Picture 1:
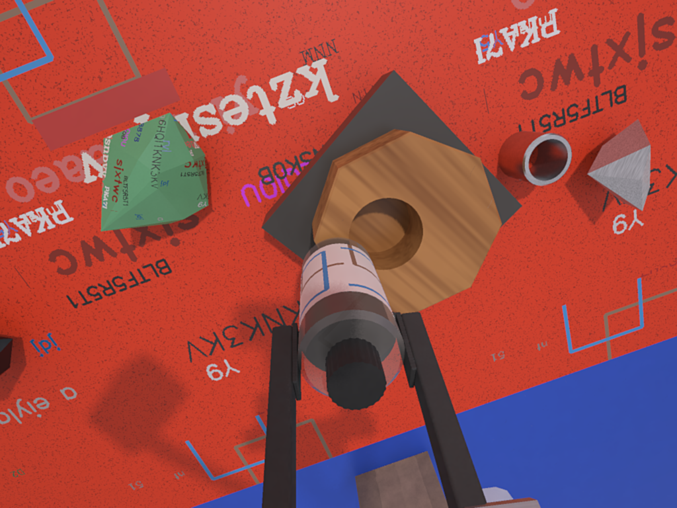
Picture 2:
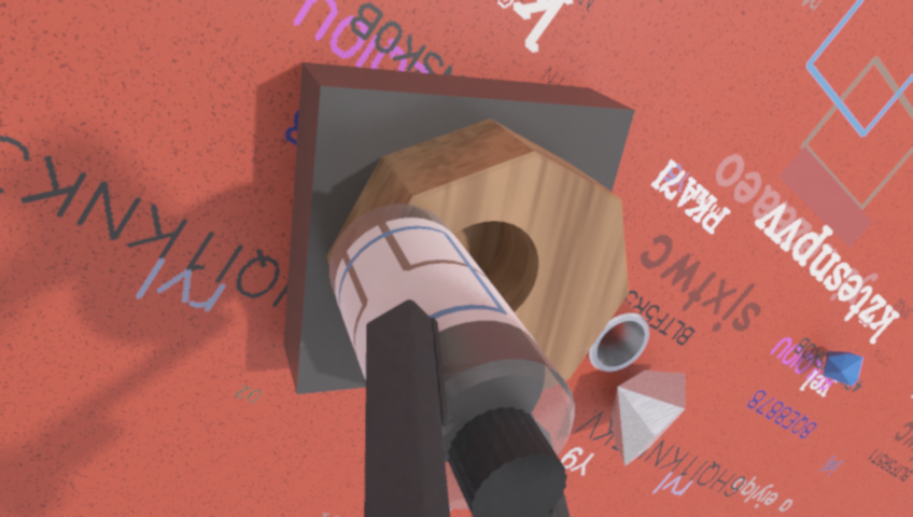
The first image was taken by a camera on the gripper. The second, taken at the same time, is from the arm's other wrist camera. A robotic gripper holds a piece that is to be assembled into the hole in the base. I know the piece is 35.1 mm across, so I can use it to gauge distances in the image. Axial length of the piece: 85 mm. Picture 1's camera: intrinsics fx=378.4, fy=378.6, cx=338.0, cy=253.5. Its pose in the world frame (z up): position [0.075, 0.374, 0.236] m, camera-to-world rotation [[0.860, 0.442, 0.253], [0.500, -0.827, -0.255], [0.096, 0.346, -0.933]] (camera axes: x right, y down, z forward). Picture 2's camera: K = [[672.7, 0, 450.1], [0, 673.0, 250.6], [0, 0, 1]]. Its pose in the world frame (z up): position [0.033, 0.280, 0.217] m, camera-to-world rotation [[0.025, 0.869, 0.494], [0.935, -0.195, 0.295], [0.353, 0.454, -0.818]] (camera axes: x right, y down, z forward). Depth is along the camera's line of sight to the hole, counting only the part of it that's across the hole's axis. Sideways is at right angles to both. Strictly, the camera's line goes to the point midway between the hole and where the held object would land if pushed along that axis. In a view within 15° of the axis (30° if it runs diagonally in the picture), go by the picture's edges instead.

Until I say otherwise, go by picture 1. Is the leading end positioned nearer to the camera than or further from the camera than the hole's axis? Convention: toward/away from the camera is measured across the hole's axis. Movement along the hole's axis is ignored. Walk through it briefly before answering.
Picture 1: leading end at [337, 269], hole at [386, 235]
Picture 2: leading end at [392, 260], hole at [482, 278]
Let g be the gap along the axis, d the offset away from picture 1's camera, and s the offset to the right in picture 1
s ≈ -29.1 mm
In picture 1 it looks -0.3 mm out along the axis: 0.37 g + 0.91 d + 0.2 s = -0.3
In picture 2 it looks -19.1 mm out along the axis: 0.62 g + 0.29 d + 0.73 s = -19.1
Solving: g = 0.8 mm, d = 5.8 mm
=> Further

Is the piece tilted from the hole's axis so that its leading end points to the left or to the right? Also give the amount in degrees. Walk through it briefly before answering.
Leading end at [337, 269]
50 mm back along its center line: [346, 322]
If it were straight, that would be at [349, 320]
The difference has a component of 4.0 px to the left
At about 2.64 px/mm, that's 4.0 / 2.64 = 1.5 mm
Its back end leans asin(1.5 / 50) = 2° that way, so its leading end points to the right
=> Right, 2°

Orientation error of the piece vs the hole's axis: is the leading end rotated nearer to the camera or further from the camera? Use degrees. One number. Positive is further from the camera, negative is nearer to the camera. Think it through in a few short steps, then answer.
If it were straight, the piece would be seen about 23° from end-on
It's seen about 24° from end-on
Its back end leans 24 - 23 = 1° further from the camera, so its leading end points nearer to the camera
=> -1

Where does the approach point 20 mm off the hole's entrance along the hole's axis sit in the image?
[395, 248]

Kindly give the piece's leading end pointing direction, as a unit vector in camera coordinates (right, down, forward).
[-0.07, -0.37, 0.93]

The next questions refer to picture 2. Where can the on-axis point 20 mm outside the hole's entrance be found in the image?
[511, 314]

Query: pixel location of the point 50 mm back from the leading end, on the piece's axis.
[452, 370]

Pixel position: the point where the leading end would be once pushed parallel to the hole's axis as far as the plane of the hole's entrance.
[391, 259]

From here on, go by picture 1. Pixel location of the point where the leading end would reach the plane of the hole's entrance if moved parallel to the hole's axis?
[336, 268]
